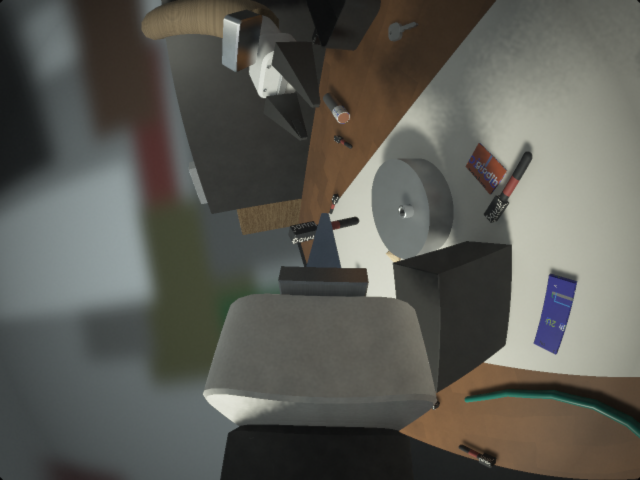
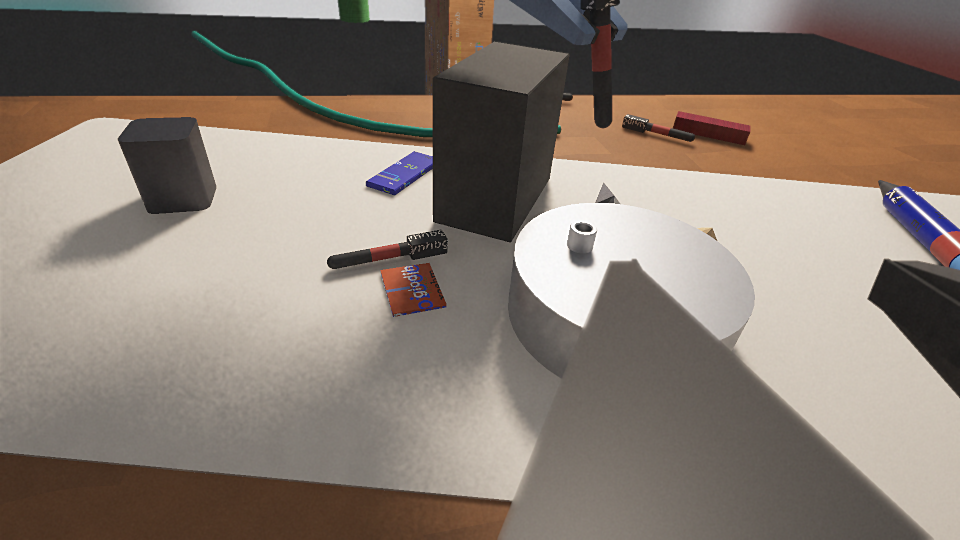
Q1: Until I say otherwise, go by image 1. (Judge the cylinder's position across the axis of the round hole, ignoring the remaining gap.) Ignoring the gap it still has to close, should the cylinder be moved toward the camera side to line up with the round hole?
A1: No
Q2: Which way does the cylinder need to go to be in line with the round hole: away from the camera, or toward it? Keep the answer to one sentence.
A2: It needs to go away from the camera.
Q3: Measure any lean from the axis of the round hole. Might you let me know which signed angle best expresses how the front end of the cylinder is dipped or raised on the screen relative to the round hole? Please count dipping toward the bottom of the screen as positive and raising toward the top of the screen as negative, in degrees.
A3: -2°
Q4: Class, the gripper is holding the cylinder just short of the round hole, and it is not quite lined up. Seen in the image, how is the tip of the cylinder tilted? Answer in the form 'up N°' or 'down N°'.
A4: up 2°
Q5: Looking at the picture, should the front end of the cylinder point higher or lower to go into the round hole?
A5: lower
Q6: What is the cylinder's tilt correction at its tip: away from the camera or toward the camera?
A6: The tip needs 14° toward the camera.
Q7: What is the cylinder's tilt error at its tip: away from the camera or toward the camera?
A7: The tip is off by 14° away from the camera.
